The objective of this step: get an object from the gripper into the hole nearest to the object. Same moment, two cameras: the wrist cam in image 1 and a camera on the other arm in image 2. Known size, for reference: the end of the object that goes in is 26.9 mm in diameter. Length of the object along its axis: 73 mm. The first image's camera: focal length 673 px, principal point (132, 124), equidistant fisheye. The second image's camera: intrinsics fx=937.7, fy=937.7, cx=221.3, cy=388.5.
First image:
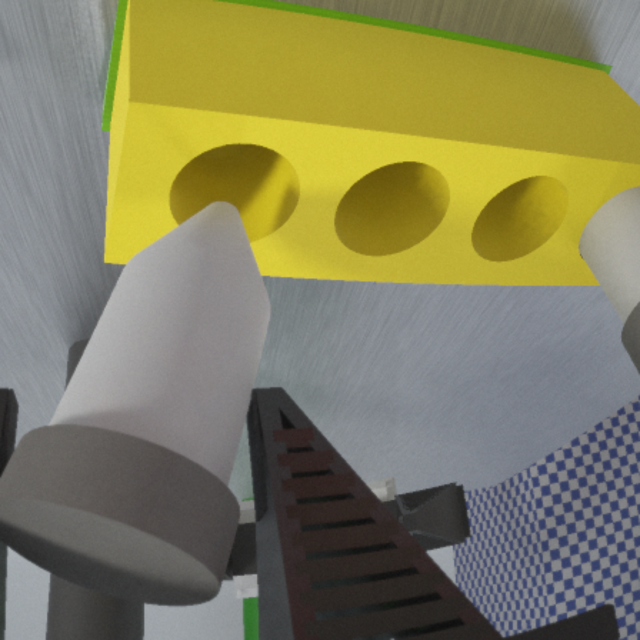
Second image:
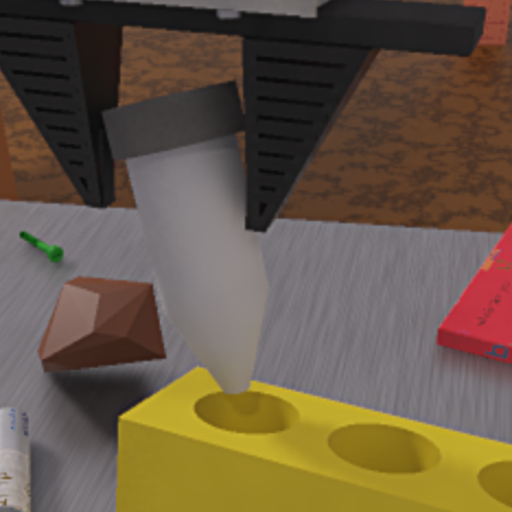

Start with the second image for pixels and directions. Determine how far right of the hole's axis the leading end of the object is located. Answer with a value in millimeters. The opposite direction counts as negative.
-3.0

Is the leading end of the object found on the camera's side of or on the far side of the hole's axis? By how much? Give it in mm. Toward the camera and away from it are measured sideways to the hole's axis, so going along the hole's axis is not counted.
Far side, 0.9 mm

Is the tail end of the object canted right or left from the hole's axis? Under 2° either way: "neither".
Left

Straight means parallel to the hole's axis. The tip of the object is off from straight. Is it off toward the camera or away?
toward

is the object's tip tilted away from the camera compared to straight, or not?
no
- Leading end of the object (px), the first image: (222, 214)
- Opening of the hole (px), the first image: (235, 197)
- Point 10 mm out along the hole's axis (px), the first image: (241, 230)
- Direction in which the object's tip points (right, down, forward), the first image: [0.31, -0.52, 0.80]
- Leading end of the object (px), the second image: (237, 389)
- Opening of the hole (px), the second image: (246, 411)
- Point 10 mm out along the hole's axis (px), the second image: (250, 374)
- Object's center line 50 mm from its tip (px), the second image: (191, 195)
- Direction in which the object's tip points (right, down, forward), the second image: [0.22, 0.93, 0.28]
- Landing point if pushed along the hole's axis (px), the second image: (235, 408)
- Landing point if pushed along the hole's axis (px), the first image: (220, 197)

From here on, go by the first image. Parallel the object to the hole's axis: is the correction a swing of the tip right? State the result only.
No
